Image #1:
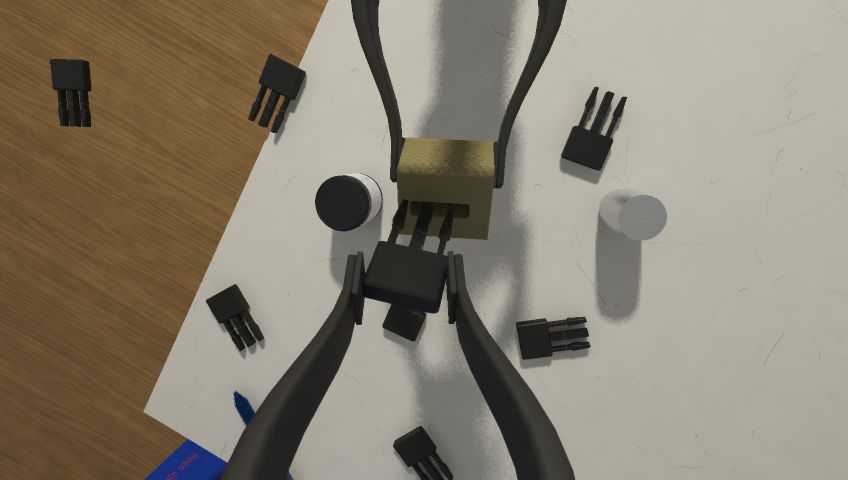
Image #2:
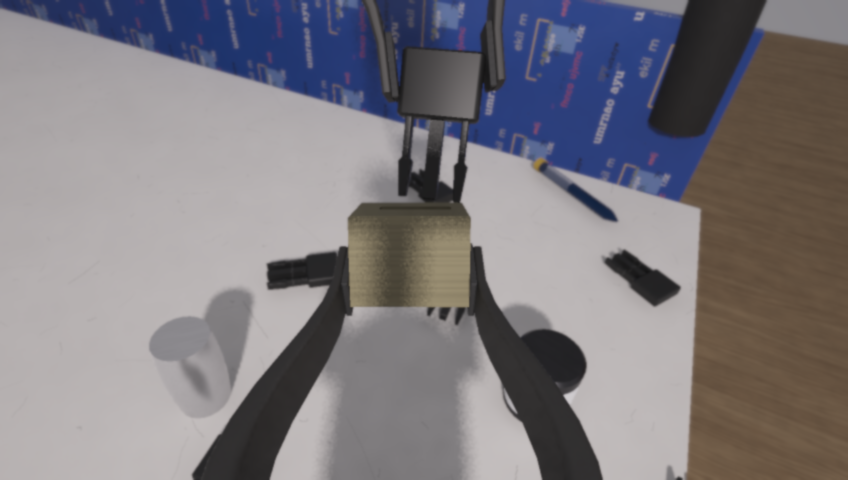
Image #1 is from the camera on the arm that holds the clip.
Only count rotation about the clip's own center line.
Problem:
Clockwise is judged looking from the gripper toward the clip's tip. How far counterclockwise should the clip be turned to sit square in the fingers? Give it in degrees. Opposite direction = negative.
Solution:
7

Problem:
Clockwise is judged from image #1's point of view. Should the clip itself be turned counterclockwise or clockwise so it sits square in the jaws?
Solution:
counterclockwise

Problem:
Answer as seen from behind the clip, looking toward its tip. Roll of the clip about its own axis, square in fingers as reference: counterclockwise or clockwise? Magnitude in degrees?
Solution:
7° clockwise
